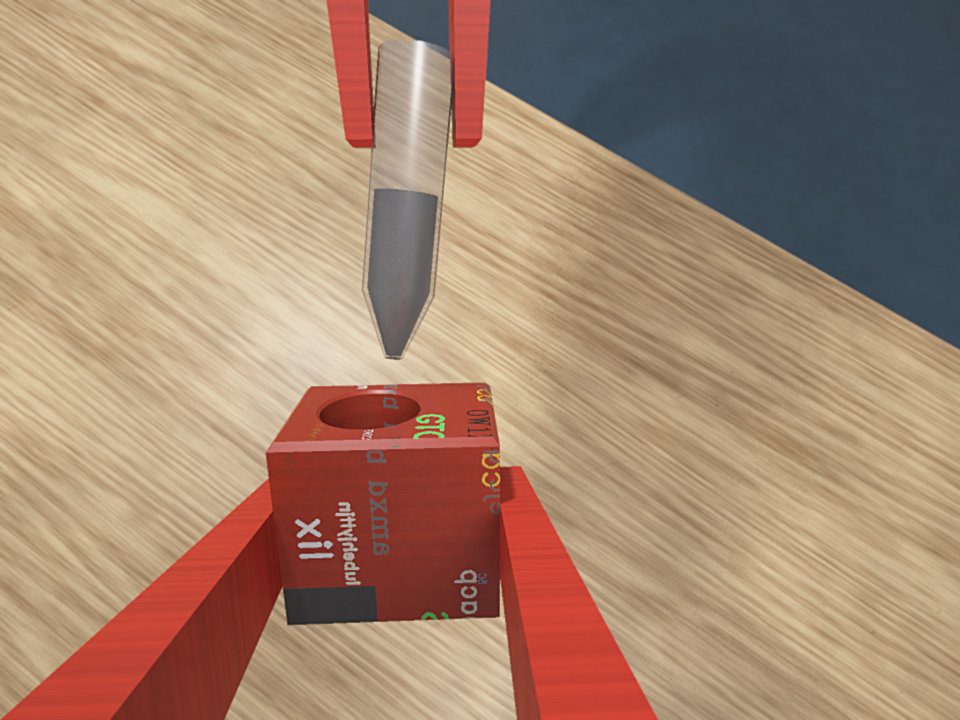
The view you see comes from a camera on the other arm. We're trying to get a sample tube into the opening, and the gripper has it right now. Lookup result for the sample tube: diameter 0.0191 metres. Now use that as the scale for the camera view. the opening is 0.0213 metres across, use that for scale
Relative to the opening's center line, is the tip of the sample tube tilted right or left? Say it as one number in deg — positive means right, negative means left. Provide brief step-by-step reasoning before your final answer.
Tip at (393, 358)
50 mm back along its center line: (408, 164)
If it were straight, that would be at (382, 160)
The difference has a component of 26.9 px right
At about 4.07 px/mm, that's 26.9 / 4.07 = 6.6 mm
Its tail end leans asin(6.6 / 50) = 8° that way, so its tip points left
So: -8
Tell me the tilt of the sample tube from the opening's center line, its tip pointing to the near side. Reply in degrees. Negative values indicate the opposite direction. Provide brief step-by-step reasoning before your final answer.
If it were straight, the sample tube would be seen about 73° from end-on
It's seen about 81° from end-on
Its tail end leans 81 - 73 = 8° to the far side, so its tip points to the near side
So: +8
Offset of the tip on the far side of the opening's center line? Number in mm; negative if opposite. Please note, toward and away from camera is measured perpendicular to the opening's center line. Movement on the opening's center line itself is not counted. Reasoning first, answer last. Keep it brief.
Tip at (393, 358), opening at (370, 408)
Gap along the axis ≈ 0.6 mm
Pushed straight in, it lands at (393, 360)
Its miss has a component of 45.5 px to the far side
Scale that way ≈ 1.37 px/mm
Offset = 45.5 / 1.37 = 33.2 mm
So: +33.2
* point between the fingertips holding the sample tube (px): (414, 147)
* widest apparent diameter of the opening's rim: 101 px
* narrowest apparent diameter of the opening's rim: 37 px
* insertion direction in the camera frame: [0.01, 0.95, 0.30]
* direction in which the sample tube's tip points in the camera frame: [-0.10, 0.98, 0.15]
